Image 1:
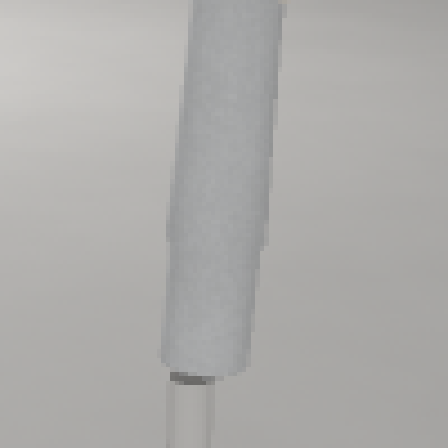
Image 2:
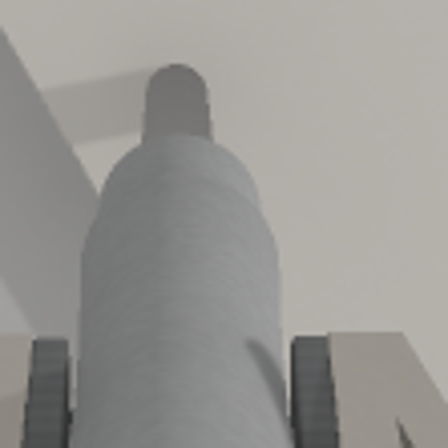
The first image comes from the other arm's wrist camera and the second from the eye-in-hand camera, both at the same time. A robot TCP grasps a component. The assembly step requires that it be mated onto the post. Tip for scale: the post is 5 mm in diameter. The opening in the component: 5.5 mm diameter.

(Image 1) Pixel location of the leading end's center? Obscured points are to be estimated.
(203, 362)

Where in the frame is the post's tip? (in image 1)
(191, 377)

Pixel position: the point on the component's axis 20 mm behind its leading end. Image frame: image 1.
(220, 188)

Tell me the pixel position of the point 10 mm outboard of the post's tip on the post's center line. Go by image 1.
(195, 292)

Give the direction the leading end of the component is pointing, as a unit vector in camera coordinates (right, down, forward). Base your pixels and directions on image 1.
[-0.08, 0.93, 0.37]

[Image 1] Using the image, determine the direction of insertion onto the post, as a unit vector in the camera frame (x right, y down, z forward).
[-0.04, 0.92, 0.38]

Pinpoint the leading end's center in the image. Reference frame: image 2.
(179, 212)

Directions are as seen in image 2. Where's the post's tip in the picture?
(178, 186)

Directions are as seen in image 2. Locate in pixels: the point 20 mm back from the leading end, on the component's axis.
(180, 296)

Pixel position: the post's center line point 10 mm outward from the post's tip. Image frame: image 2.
(178, 214)

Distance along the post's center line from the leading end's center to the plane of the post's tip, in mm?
1.6 mm

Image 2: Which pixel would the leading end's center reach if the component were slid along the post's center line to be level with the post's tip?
(179, 207)

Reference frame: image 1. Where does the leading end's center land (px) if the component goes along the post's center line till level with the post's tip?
(203, 375)

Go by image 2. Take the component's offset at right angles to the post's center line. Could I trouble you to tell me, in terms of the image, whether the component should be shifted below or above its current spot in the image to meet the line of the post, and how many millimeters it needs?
Above, 1.4 mm

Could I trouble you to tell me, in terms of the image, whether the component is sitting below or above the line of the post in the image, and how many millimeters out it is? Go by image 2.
Below, 1.4 mm

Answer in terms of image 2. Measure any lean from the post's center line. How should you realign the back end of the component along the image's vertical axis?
Tilt it up

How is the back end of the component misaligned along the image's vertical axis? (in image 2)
Tilted down

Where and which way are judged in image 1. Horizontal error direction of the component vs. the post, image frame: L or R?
R

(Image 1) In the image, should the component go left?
Yes
